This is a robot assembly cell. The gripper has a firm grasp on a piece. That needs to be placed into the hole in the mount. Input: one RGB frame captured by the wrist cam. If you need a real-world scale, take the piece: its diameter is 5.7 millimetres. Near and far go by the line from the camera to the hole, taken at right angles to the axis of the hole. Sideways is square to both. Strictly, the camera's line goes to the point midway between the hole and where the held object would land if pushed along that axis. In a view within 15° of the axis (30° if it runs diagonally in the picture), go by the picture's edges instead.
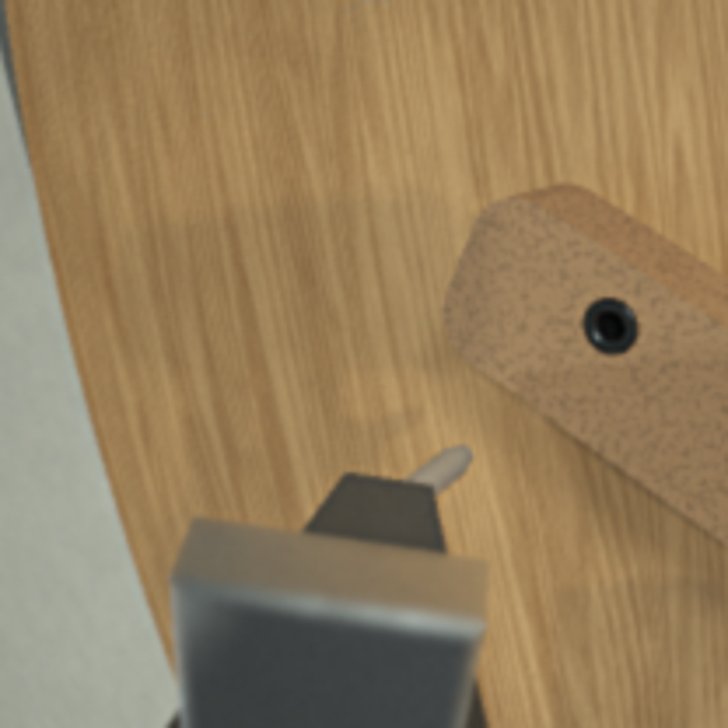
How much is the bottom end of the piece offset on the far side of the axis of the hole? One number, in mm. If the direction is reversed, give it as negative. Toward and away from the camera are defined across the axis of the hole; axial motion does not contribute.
16.3
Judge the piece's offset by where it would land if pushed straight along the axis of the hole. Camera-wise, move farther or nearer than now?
Nearer
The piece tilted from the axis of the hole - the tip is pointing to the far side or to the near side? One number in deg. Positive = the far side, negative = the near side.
-16
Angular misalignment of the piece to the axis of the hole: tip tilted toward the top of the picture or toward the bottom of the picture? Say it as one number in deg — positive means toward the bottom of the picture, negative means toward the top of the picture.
-4
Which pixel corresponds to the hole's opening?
(608, 327)
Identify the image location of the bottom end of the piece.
(466, 452)
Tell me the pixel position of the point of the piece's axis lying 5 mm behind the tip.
(446, 467)
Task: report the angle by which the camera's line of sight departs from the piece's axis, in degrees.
57°
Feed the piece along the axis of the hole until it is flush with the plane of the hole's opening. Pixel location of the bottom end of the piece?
(562, 391)
